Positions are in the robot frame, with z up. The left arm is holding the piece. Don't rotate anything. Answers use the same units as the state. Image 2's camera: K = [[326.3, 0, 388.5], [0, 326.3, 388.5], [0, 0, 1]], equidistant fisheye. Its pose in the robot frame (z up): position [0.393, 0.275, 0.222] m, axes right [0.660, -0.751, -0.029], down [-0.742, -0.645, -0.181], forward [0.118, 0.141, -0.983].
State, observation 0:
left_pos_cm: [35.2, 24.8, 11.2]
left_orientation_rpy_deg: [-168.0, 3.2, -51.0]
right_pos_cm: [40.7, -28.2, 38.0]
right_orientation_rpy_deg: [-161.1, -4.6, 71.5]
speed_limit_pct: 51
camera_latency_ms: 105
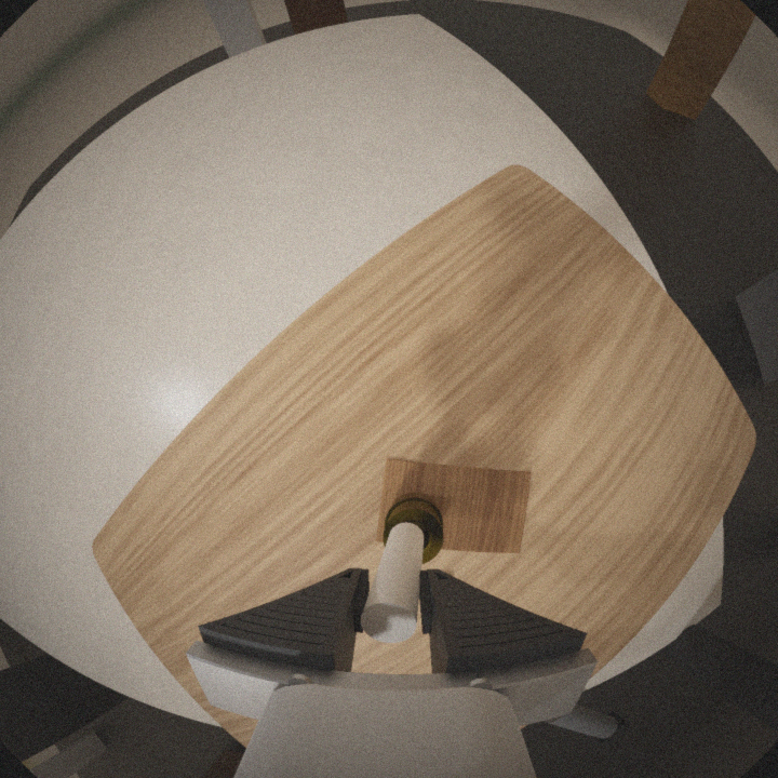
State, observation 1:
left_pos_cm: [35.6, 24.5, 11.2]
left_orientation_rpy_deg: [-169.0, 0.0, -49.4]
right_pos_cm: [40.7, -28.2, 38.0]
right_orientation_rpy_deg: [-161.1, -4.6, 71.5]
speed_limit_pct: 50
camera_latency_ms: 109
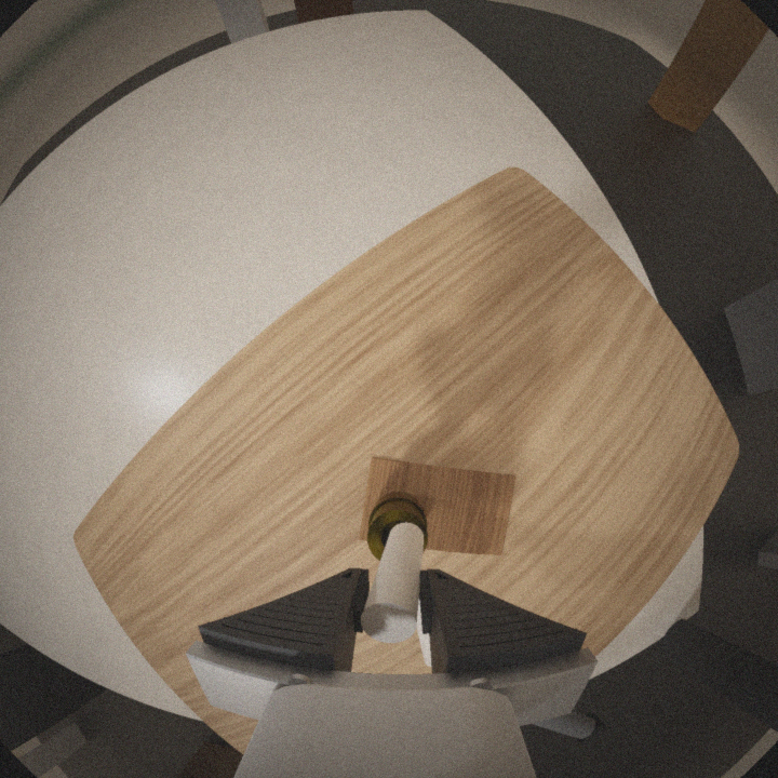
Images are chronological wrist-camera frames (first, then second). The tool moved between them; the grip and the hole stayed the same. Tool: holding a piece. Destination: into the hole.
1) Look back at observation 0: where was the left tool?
[35.2, 24.8, 11.2]
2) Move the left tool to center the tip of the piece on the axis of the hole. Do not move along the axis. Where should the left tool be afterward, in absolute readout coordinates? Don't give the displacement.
[35.1, 24.6, 11.2]
